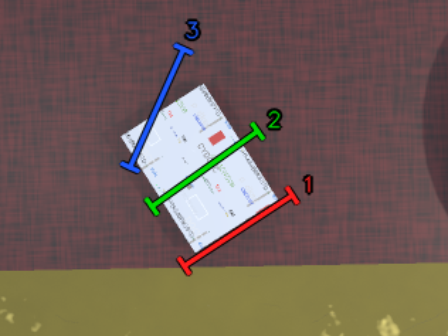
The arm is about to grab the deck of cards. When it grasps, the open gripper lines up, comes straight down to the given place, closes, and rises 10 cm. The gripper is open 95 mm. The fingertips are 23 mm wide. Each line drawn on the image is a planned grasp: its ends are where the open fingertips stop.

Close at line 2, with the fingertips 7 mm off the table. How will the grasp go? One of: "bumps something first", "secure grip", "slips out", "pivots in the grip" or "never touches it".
secure grip
